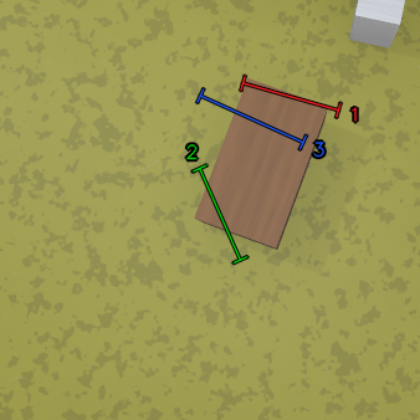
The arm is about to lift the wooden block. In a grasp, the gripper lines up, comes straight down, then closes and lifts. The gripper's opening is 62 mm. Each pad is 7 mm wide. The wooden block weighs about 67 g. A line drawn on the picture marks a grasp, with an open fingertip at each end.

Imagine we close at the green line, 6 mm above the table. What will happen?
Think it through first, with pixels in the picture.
Open fingertips: (199, 168) and (240, 259)
Way in: clear.
The fingers overlap it by 19 mm from their tips.
They meet a corner or a slope.
That's too steep for friction to hold.
Answer: It slips out as the fingers close.
